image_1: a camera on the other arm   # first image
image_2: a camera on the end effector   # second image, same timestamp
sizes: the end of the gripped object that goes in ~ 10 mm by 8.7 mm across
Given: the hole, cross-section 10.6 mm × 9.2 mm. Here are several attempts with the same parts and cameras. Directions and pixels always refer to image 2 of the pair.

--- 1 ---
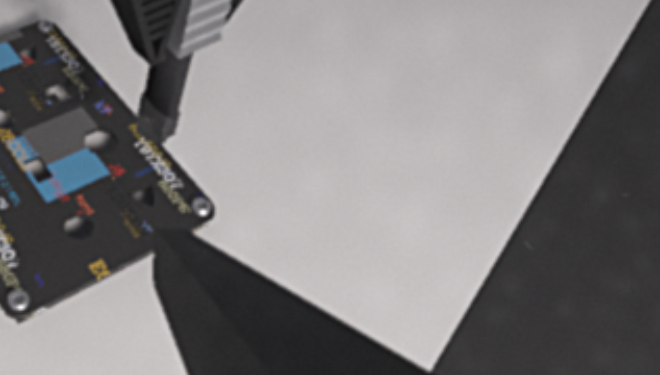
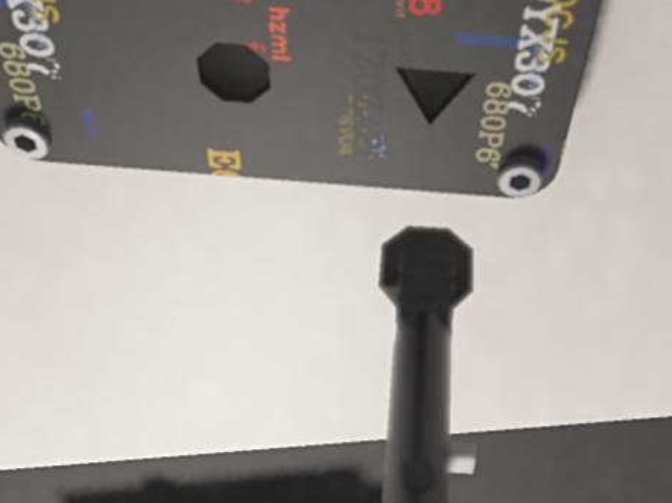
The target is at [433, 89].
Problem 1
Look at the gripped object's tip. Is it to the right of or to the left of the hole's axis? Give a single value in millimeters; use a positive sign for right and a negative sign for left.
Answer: 0.1
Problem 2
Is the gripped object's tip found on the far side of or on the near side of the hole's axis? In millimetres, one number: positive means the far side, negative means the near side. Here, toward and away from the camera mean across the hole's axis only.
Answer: -2.0
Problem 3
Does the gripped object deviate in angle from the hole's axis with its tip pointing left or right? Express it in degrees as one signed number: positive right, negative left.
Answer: 0.0
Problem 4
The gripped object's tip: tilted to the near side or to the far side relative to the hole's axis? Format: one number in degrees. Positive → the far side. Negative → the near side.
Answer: 0.0
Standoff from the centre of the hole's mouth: 27.7 mm

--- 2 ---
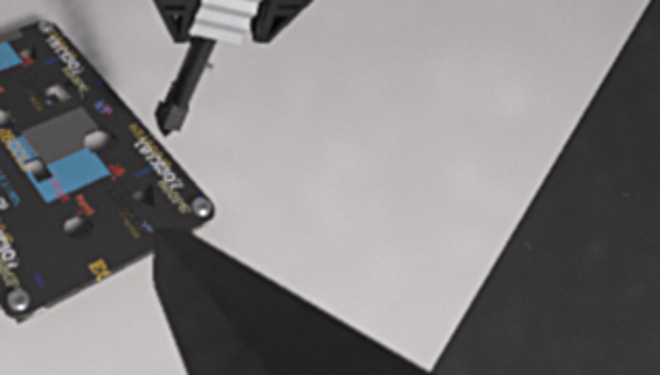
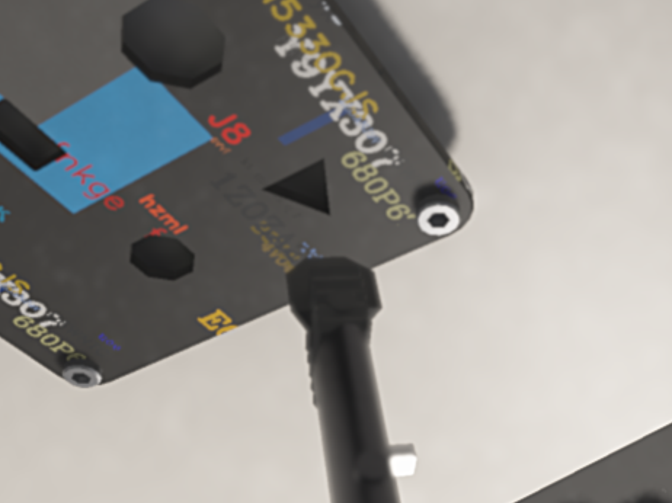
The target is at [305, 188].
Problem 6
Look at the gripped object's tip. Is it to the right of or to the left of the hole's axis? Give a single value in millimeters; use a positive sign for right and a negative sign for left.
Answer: 3.1
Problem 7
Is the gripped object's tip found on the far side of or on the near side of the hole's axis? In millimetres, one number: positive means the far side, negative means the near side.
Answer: -9.1
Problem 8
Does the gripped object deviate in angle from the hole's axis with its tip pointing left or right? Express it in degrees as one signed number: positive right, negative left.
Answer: -8.2
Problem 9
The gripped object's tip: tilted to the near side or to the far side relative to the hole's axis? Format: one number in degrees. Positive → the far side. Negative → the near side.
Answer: 5.8
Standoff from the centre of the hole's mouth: 22.8 mm

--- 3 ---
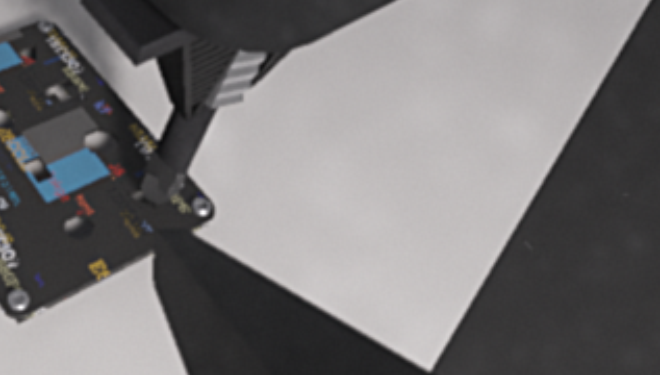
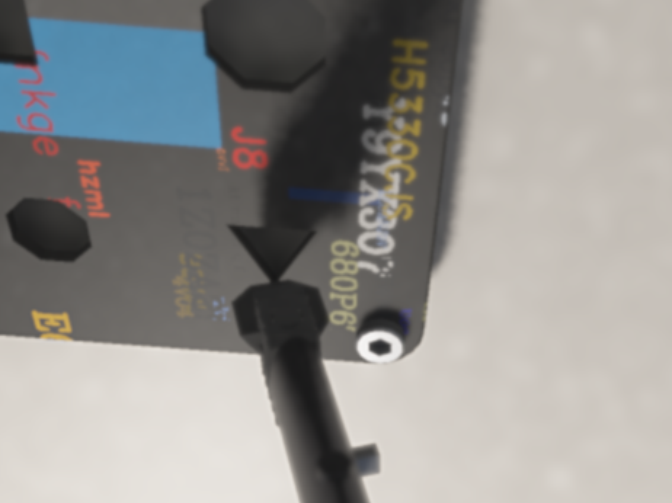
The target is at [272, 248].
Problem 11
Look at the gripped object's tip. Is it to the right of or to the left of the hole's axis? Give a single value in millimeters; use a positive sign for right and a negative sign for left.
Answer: 0.7
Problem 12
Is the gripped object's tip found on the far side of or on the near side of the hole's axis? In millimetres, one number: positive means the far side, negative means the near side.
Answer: 4.1
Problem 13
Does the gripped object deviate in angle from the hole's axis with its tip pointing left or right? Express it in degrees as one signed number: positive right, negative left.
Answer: -16.8
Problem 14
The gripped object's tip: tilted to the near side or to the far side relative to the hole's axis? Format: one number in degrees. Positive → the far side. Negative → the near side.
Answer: 8.1
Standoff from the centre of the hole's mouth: 2.9 mm

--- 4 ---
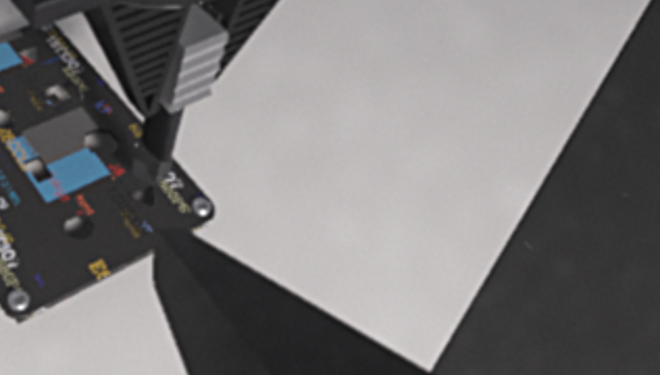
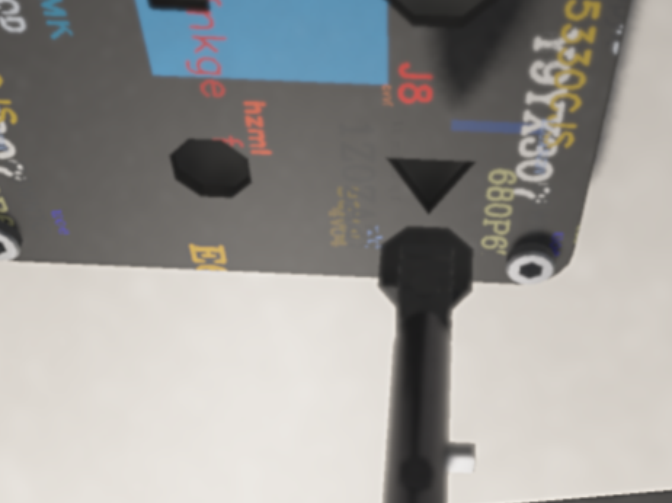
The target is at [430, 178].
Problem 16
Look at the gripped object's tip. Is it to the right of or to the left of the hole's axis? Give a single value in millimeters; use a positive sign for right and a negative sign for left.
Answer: 0.0
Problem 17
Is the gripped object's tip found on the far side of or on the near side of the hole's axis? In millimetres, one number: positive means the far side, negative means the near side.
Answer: 0.0
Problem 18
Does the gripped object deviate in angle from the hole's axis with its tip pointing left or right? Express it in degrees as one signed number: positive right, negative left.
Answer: 0.0
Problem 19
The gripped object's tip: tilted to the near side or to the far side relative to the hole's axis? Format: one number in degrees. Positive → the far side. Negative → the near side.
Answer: 0.0
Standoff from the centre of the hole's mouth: 9.0 mm
